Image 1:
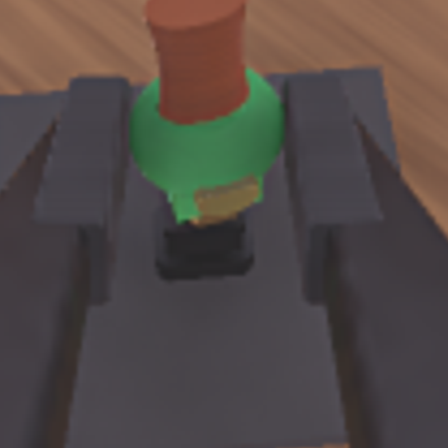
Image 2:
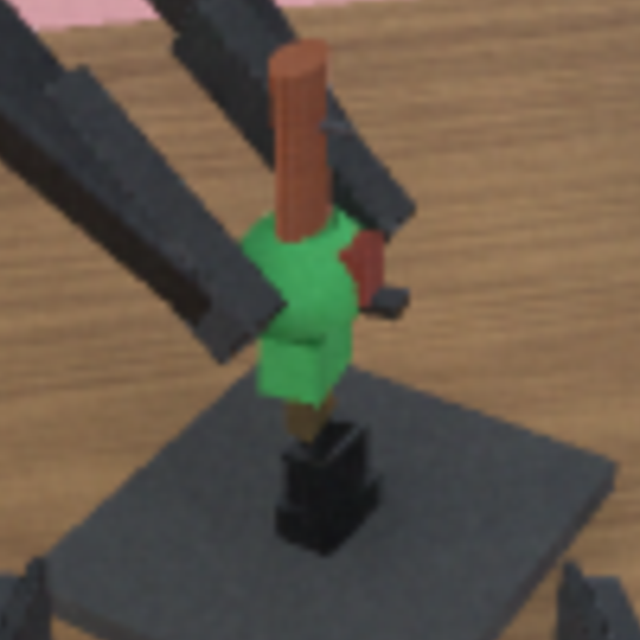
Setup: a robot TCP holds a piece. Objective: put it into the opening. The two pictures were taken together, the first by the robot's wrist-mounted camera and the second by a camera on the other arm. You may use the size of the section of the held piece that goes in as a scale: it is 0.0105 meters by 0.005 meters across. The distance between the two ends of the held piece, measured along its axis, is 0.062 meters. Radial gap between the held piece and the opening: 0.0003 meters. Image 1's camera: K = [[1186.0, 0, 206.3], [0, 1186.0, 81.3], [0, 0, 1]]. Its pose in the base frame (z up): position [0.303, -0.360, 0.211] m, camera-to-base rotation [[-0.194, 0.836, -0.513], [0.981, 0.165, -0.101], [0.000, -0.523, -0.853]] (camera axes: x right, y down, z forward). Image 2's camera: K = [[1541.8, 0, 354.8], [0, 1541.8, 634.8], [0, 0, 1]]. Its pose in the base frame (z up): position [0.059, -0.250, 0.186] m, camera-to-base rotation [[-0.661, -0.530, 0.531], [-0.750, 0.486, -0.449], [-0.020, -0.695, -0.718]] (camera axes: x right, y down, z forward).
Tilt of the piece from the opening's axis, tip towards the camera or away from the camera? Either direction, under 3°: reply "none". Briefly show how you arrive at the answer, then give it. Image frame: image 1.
If it were straight, the piece would be seen about 25° from end-on
It's seen about 25° from end-on
Its back end leans 25 - 25 = 0°
Answer: none
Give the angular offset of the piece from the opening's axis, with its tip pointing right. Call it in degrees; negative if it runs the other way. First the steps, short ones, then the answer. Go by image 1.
Tip at (213, 209)
50 mm back along its center line: (200, 51)
If it were straight, that would be at (215, 49)
The difference has a component of 14.8 px left
At about 7.42 px/mm, that's 14.8 / 7.42 = 2.0 mm
Its back end leans asin(2.0 / 50) = 2° that way, so its tip points right
Answer: +2
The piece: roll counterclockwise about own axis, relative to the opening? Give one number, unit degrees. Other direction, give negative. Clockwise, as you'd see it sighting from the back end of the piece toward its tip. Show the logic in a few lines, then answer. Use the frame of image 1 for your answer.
Across its tip, its midline runs from (186, 216) to (240, 202)
Matched to the opening, that would run from (185, 212) to (241, 206)
So it's rolled about 10° counterclockwise
Answer: +10
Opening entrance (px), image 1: (202, 206)
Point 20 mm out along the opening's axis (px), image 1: (202, 152)
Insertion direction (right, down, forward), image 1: [0.00, 0.52, 0.85]
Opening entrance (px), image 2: (325, 437)
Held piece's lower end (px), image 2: (308, 424)
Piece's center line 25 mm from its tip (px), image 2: (304, 292)
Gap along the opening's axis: 2.9 mm
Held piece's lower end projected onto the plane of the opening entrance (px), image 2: (309, 438)
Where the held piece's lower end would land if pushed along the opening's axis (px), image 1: (213, 216)
